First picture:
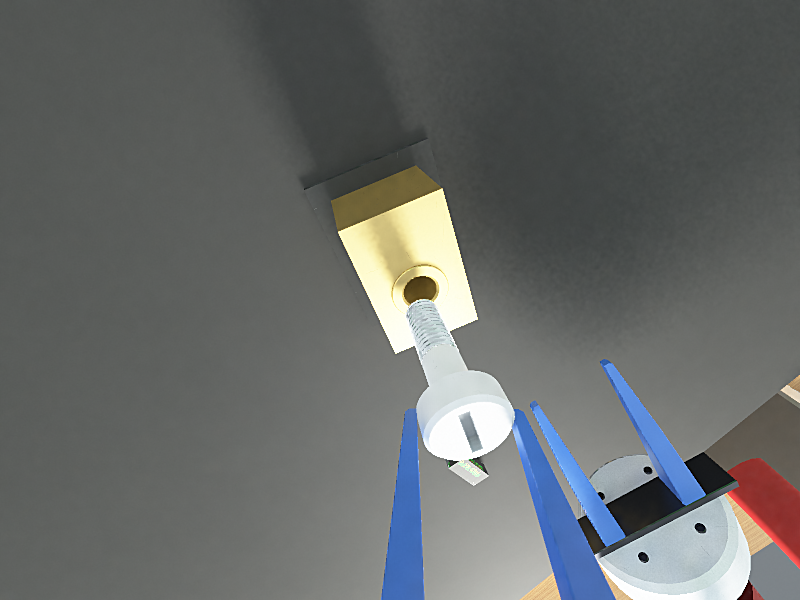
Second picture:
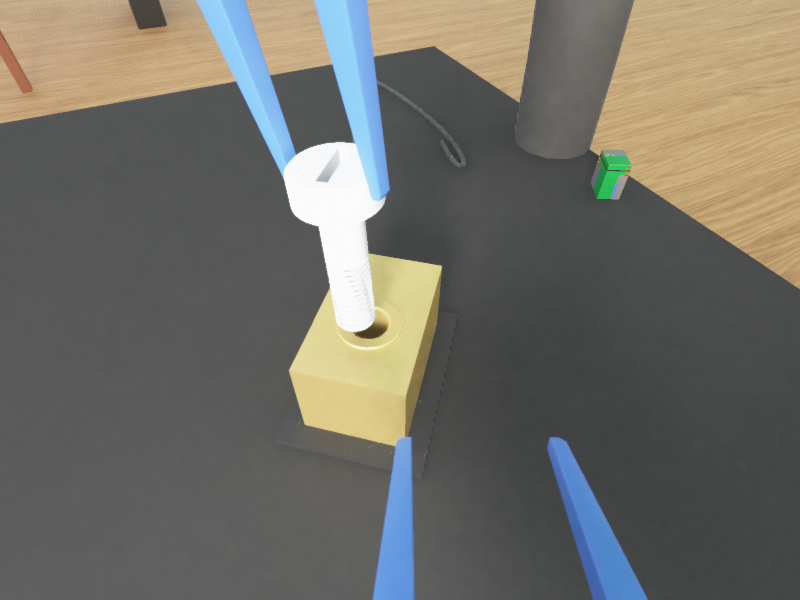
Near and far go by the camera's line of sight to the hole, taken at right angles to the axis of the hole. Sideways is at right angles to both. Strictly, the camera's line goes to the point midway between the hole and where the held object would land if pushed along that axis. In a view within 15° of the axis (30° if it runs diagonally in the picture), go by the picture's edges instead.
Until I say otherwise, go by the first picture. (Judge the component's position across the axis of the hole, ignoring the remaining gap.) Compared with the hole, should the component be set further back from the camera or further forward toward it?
Further forward
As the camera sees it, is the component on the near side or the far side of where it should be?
the far side
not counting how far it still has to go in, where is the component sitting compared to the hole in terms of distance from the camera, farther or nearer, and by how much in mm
farther, 5.1 mm
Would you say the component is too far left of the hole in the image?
Yes
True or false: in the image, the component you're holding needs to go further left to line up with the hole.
False
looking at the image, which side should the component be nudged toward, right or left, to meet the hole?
right
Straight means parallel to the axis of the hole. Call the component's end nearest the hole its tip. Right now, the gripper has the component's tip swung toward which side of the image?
Right
